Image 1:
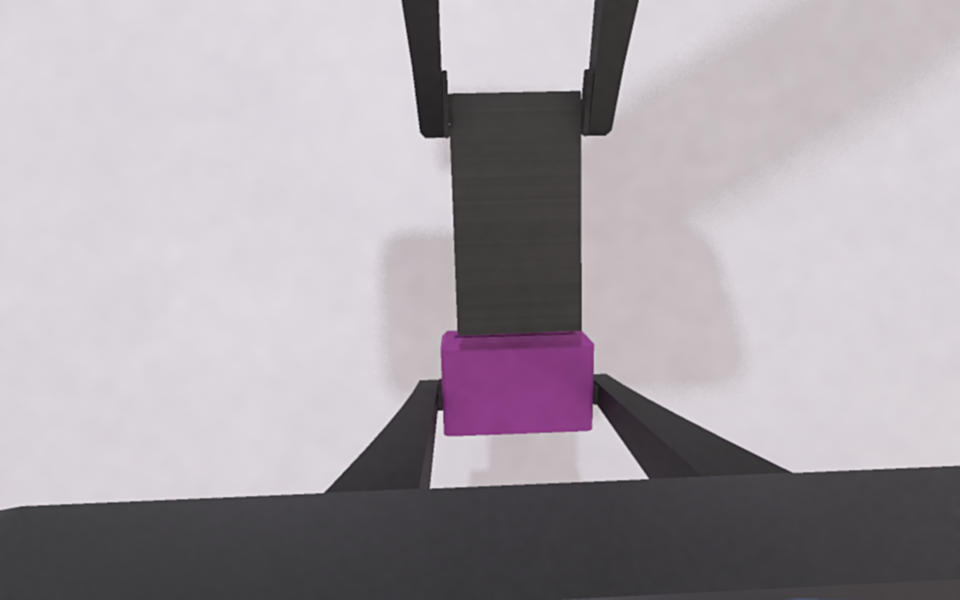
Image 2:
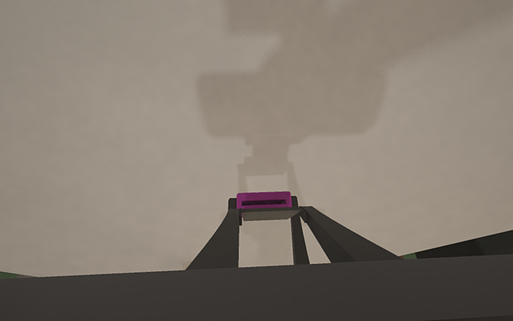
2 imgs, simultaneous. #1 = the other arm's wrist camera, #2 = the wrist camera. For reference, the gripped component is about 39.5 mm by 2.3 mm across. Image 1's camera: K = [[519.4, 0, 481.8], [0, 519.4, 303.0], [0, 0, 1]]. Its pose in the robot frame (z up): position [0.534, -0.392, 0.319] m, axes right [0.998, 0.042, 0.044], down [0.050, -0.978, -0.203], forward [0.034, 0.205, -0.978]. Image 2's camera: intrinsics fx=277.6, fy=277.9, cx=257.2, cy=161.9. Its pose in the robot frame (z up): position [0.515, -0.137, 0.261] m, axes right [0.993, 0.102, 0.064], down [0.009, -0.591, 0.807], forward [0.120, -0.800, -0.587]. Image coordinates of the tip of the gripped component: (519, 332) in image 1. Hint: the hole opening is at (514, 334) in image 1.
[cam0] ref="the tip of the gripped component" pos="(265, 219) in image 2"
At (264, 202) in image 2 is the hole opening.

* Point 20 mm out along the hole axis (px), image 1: (513, 277)
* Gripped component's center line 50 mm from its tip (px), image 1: (516, 171)
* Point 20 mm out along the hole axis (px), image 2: (265, 200)
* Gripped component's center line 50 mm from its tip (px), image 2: (269, 213)
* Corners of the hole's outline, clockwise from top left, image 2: (241, 201), (286, 199), (286, 203), (241, 205)
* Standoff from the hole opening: 4.6 mm
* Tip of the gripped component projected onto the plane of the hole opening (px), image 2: (265, 219)
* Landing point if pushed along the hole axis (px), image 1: (519, 346)
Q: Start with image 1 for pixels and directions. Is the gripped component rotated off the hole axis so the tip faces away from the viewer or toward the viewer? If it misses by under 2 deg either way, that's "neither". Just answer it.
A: Toward
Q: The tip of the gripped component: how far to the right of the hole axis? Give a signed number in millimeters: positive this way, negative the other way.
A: 1.7
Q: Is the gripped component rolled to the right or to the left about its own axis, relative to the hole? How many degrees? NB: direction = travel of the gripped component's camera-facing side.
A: 0.0 deg
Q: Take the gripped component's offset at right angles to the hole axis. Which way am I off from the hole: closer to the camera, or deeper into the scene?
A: Closer to the camera.
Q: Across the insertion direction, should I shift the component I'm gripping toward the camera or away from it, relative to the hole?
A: I should shift it away from the camera.
